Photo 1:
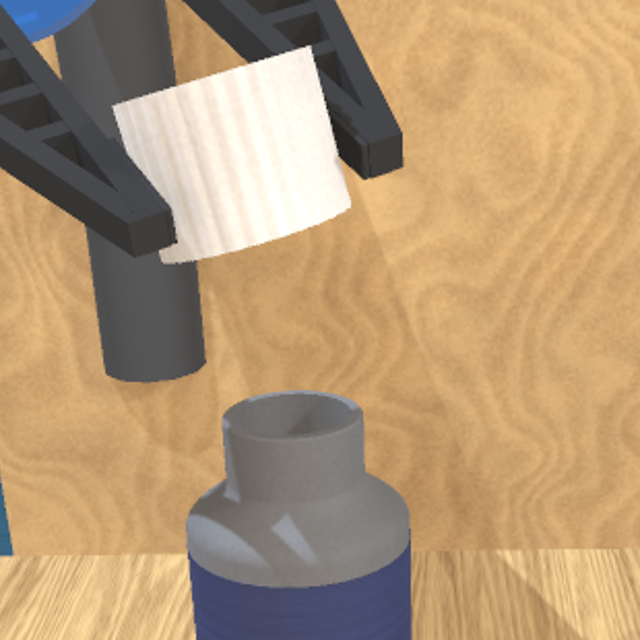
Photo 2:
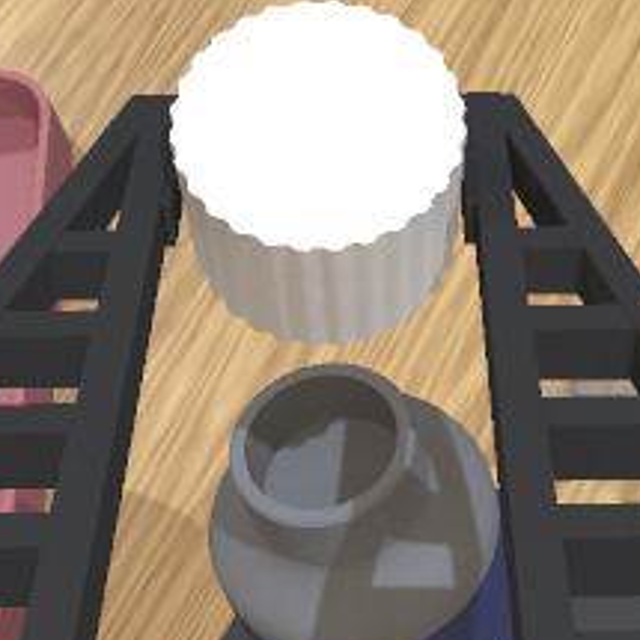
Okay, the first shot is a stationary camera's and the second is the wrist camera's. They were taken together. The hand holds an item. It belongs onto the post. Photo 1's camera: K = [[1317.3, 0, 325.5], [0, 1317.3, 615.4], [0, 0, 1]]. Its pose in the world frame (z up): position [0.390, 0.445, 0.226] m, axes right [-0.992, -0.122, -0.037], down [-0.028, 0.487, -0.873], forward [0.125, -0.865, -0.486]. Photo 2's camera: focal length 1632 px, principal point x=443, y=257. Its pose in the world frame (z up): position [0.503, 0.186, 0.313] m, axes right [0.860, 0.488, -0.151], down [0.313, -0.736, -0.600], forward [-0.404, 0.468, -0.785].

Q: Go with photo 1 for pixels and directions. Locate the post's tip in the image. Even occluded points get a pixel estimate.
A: x=292, y=413
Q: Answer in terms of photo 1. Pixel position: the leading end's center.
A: x=256, y=232
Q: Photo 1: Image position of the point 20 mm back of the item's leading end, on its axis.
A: x=212, y=82
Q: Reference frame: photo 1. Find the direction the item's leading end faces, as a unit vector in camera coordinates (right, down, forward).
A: [0.27, 0.88, 0.38]
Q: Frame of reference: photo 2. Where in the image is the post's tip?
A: x=320, y=440
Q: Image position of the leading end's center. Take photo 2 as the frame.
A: x=325, y=227
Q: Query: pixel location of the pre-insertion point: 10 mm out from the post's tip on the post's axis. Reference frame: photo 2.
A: x=301, y=394
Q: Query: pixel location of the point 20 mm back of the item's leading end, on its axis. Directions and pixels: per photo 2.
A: x=318, y=125
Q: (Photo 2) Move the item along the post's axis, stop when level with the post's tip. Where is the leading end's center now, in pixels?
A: x=378, y=383
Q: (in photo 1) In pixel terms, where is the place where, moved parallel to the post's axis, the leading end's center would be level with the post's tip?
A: x=268, y=436
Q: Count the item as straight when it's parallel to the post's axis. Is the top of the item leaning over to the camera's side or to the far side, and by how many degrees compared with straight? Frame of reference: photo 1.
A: To the far side, 6 degrees.
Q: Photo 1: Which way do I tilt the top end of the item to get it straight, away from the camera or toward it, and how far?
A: Toward the camera, 6 degrees
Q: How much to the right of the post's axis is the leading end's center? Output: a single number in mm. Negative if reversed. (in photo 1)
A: -4
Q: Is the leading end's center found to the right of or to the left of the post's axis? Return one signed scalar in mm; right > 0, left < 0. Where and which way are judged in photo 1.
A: -4
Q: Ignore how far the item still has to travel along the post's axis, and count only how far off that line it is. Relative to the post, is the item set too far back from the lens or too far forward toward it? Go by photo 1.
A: Too far forward toward the lens, 9 mm.
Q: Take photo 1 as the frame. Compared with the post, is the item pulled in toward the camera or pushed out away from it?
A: Pulled in
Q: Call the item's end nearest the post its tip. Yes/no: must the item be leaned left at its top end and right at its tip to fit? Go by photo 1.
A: no
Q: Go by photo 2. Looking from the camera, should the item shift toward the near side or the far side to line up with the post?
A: Near side
